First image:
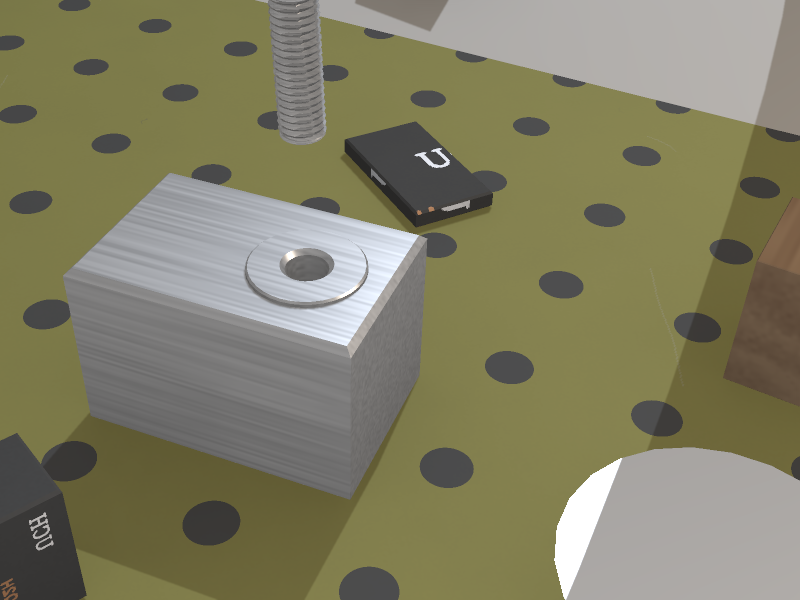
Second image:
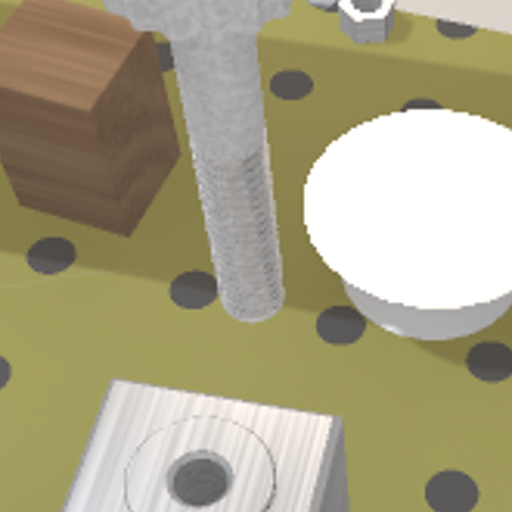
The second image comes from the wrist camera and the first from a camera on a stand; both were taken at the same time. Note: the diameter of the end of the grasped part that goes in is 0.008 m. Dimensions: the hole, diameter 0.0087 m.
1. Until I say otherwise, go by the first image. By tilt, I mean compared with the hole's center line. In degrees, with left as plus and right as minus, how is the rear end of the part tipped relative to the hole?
+2°

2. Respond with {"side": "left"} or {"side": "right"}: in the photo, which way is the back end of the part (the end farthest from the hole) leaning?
{"side": "left"}

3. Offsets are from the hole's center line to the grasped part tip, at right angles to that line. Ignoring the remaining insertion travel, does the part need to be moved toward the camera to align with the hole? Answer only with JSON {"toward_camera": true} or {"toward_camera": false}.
{"toward_camera": false}
